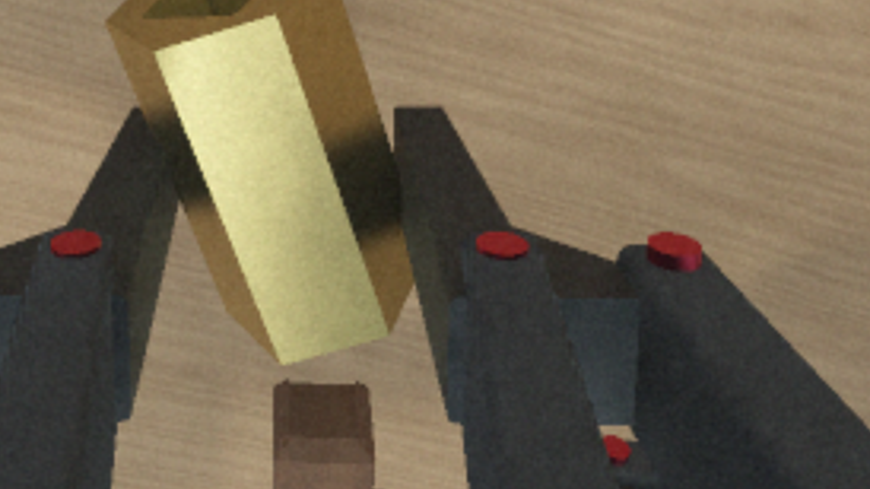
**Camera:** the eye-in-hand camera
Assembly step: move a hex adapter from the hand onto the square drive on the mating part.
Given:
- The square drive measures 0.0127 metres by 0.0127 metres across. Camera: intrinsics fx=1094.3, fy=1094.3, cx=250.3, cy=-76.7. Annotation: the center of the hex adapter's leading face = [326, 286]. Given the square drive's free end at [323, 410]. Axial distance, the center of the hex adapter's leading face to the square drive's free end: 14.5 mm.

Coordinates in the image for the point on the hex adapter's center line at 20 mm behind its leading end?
[279, 160]
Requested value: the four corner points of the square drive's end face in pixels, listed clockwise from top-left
[282, 377], [361, 379], [367, 444], [281, 442]
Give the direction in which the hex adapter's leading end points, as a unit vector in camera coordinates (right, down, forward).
[0.31, 0.88, 0.35]
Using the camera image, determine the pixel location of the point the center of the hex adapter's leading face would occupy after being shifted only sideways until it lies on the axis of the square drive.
[326, 321]
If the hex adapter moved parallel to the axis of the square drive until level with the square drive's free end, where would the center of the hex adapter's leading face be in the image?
[324, 373]
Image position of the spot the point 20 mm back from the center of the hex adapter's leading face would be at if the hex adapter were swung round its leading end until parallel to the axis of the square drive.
[331, 154]
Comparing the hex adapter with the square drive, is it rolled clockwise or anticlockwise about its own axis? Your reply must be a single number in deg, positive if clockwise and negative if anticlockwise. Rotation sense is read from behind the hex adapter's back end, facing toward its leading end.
26
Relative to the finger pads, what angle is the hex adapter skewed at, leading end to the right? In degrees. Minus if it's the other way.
17
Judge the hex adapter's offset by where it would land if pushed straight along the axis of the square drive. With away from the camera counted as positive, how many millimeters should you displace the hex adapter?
-6.1 mm
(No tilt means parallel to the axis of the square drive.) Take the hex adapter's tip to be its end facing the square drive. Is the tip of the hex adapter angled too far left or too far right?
Too far right
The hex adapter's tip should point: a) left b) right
a
